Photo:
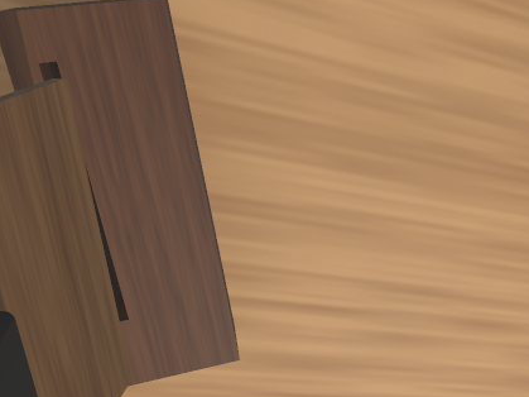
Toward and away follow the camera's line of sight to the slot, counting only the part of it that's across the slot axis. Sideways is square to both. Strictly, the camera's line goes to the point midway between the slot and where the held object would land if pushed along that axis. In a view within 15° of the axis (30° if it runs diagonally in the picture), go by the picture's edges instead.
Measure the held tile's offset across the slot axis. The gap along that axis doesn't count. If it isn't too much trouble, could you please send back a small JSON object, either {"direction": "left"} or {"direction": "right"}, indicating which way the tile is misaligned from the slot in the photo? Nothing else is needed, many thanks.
{"direction": "right"}
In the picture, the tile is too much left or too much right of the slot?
Too much right
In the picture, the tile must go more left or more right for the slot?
More left
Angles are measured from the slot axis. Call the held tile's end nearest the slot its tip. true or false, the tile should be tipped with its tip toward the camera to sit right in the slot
false
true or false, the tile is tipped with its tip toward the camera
true
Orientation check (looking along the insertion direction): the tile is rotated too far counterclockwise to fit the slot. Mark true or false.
False
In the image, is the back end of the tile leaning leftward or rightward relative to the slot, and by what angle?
Leftward, 16°
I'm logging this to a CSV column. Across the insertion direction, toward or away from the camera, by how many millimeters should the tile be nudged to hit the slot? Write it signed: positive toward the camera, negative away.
-3.9
